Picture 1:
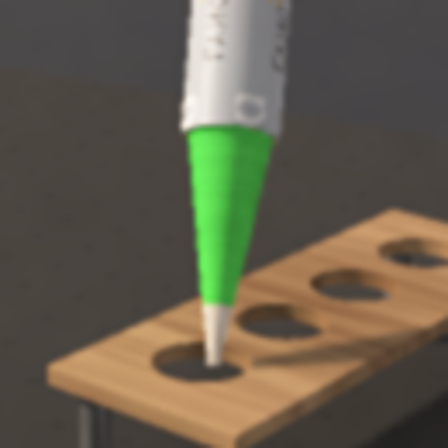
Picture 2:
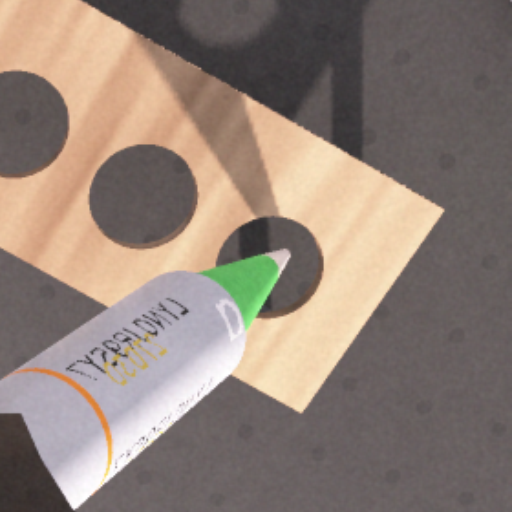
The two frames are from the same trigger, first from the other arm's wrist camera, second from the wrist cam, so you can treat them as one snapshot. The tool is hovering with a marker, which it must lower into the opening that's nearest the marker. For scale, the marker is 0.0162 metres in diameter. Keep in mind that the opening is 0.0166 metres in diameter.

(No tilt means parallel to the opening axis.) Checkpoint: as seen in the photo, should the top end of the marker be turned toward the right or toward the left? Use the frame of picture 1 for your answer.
left
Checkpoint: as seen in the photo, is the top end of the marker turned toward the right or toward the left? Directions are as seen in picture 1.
right
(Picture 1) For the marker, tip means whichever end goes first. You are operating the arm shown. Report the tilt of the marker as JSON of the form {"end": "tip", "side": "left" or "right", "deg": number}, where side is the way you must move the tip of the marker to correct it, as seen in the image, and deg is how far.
{"end": "tip", "side": "right", "deg": 2.8}
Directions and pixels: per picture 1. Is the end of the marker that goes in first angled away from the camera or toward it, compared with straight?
toward
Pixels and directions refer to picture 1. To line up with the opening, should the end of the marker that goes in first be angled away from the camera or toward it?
away
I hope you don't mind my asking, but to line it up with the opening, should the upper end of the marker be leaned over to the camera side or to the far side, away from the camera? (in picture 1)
Camera side
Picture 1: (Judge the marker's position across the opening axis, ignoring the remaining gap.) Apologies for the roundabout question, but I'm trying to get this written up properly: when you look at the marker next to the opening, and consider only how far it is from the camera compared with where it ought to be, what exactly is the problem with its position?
It's too close to the camera
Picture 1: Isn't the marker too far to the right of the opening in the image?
Yes
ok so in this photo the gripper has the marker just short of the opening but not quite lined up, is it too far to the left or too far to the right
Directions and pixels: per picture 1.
too far to the right
